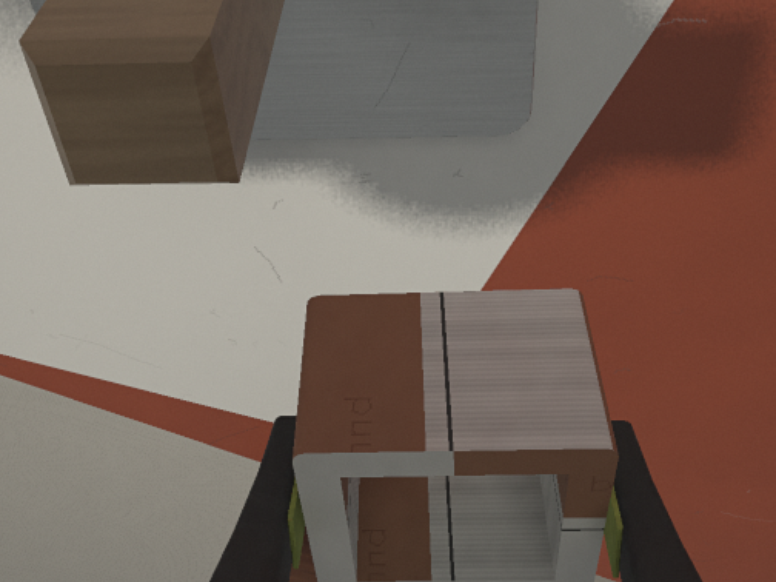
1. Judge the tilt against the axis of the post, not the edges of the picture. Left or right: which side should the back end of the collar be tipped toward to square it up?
Left
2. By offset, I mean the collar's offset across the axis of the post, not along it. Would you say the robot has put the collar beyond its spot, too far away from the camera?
Yes
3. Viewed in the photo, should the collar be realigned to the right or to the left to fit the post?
Left
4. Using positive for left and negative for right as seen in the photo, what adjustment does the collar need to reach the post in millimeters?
+42 mm
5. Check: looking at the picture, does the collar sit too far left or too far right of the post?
Too far right
